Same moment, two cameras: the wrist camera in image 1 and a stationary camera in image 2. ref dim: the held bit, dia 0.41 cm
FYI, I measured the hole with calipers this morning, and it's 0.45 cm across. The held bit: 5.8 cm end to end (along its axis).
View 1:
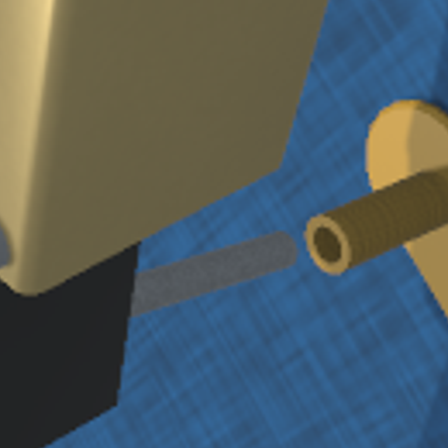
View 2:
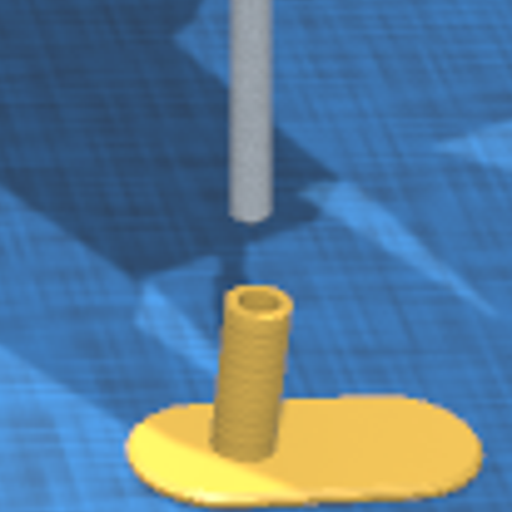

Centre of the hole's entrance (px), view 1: (327, 245)
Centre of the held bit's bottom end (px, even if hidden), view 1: (286, 248)
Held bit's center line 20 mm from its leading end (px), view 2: (251, 41)
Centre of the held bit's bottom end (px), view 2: (250, 216)
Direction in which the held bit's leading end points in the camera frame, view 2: [0.03, 0.92, 0.40]
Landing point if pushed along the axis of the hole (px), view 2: (243, 283)
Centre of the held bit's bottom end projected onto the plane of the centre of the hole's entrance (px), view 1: (339, 224)
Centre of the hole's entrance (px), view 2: (259, 301)
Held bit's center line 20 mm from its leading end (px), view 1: (151, 290)
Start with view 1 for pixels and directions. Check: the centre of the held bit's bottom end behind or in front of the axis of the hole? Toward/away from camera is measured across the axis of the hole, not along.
In front
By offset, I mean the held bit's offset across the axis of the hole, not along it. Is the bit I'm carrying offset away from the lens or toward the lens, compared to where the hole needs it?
It's offset toward the lens.
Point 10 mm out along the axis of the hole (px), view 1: (263, 273)
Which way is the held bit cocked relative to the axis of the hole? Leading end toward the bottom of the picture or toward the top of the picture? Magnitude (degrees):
Down, 5°
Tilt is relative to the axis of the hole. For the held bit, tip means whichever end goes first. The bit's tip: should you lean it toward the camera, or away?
toward
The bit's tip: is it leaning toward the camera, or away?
away
